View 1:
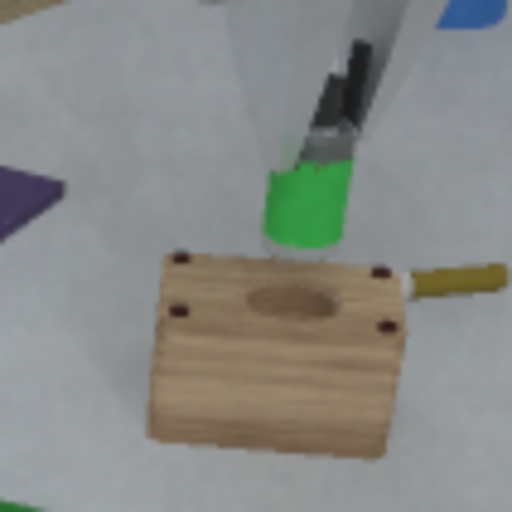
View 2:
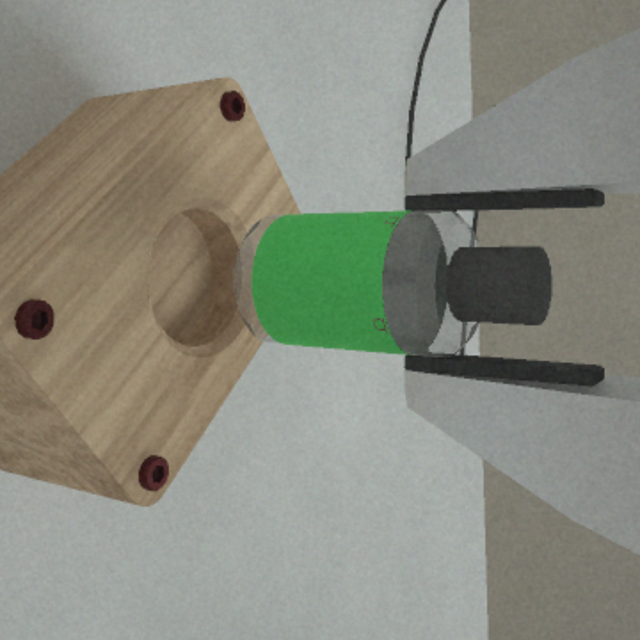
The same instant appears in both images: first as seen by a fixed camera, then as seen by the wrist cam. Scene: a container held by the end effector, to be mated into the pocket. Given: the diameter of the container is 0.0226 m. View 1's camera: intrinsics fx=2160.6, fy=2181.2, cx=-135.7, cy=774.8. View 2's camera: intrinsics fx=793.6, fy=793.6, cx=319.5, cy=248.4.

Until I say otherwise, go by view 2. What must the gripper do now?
It's lined up and straight, so slide it straight in.
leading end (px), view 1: [299, 250]
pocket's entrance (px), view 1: [291, 297]
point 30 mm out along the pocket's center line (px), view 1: [306, 198]
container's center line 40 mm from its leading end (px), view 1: [319, 112]
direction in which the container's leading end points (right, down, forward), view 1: [-0.02, 0.80, 0.60]
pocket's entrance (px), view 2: [206, 277]
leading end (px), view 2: [267, 278]
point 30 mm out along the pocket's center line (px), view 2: [341, 281]
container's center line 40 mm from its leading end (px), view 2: [479, 284]
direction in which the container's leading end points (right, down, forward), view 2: [-0.83, 0.00, 0.56]
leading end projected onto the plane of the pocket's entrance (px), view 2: [206, 277]
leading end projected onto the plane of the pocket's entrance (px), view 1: [292, 297]
